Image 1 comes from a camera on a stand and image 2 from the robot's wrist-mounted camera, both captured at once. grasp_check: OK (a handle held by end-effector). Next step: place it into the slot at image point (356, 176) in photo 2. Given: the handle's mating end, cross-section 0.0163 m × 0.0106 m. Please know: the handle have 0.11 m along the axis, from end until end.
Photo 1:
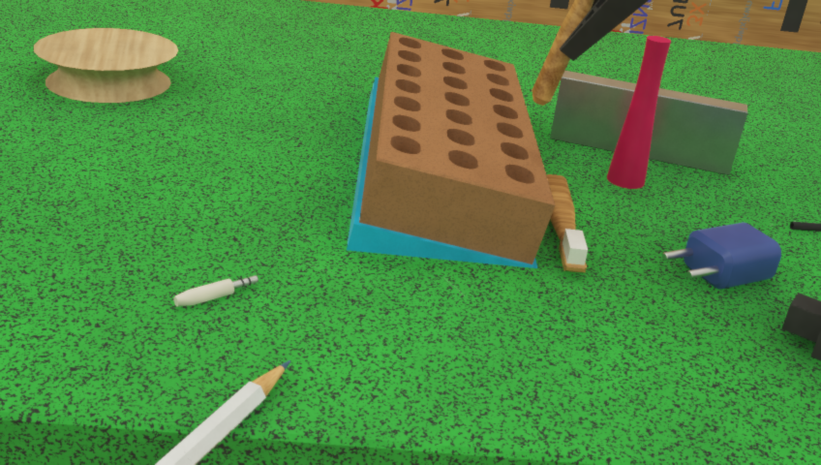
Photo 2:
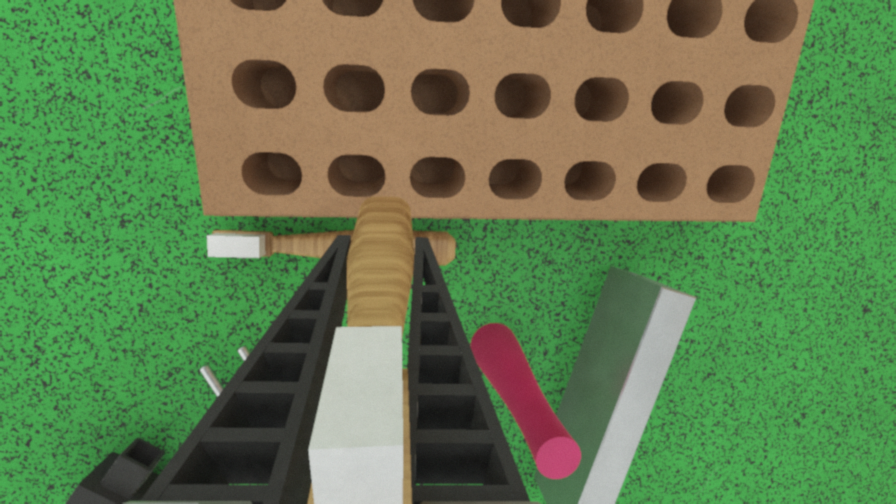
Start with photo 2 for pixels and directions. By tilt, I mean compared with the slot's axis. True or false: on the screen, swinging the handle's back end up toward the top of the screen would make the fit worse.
False

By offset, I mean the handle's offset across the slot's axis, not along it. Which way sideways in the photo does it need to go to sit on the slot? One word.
left

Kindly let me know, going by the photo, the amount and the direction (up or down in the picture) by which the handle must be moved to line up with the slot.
Up, 7 mm

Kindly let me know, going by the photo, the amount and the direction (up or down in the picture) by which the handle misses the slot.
Down, 7 mm
